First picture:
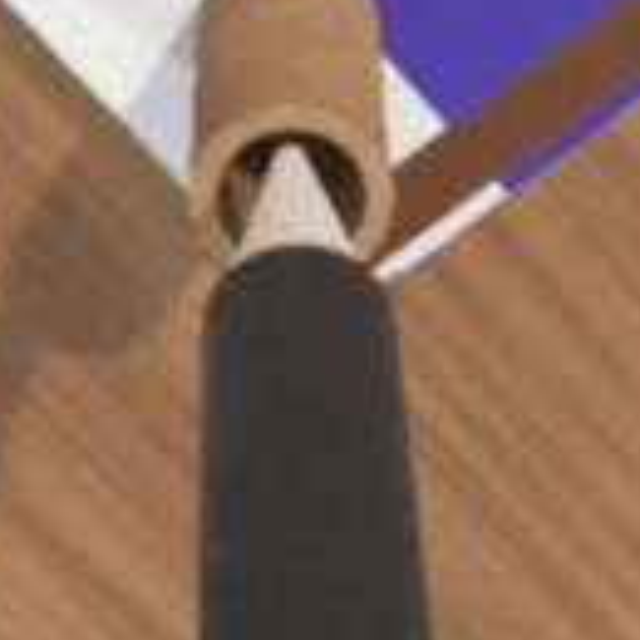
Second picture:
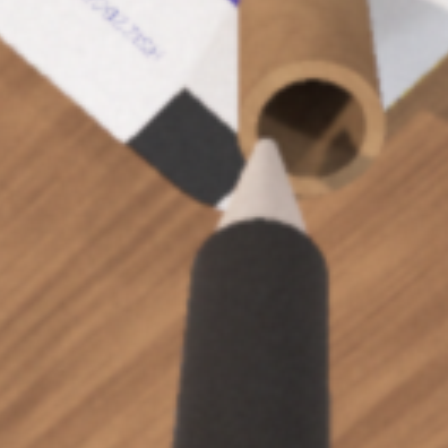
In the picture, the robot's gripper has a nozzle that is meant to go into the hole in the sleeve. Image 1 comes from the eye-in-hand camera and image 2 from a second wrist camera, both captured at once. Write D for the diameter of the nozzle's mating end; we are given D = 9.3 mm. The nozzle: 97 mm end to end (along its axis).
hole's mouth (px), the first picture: (291, 198)
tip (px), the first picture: (290, 159)
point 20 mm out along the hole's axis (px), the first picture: (295, 354)
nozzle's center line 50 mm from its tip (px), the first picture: (312, 592)
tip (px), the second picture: (266, 148)
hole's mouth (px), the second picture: (311, 129)
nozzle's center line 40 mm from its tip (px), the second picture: (253, 395)
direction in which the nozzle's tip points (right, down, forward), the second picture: [0.07, -0.57, 0.82]
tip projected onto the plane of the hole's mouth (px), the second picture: (265, 134)
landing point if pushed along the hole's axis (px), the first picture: (289, 140)

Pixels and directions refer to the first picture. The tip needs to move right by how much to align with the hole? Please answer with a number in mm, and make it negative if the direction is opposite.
0.0

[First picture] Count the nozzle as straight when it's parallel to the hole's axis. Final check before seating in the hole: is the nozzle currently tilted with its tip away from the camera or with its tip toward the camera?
It is tilted with its tip 2° away from the camera.

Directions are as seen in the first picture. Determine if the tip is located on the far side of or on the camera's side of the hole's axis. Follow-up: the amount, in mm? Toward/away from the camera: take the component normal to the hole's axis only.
camera's side, 4.1 mm

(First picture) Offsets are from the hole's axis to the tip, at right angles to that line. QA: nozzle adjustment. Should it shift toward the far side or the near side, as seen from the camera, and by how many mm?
Far side, 4.1 mm

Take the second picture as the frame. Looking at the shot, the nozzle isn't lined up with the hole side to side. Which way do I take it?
Right

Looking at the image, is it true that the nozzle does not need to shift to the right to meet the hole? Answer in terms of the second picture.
No
